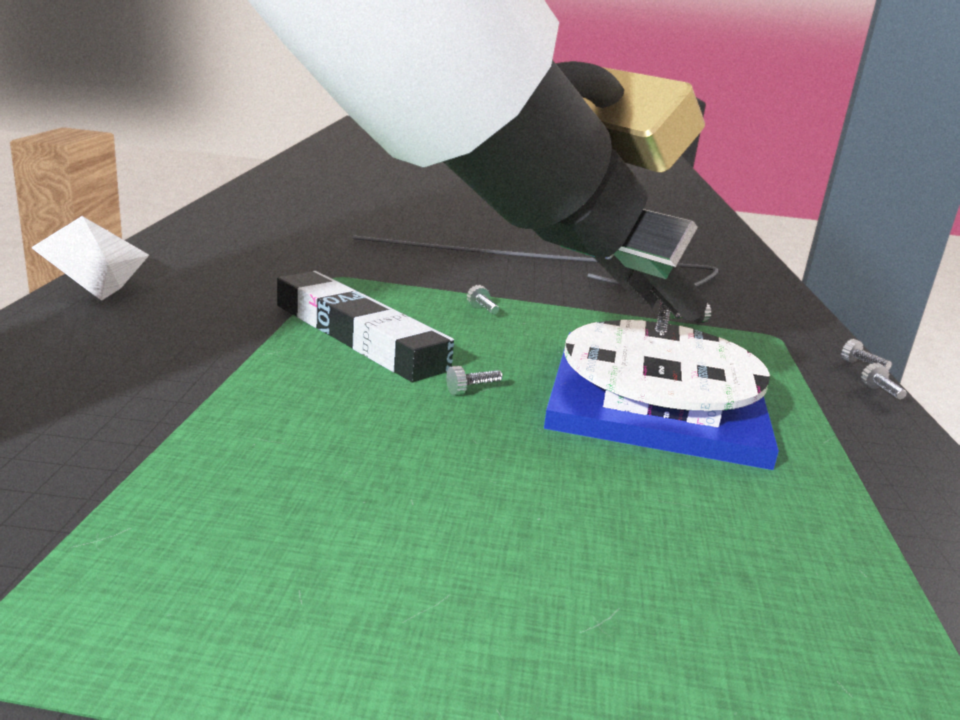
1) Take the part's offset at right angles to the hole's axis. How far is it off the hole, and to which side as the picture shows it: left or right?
1.1 mm to the right
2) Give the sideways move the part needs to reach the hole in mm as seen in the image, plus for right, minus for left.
-1.1 mm
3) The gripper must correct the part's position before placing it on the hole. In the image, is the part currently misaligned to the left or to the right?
To the right
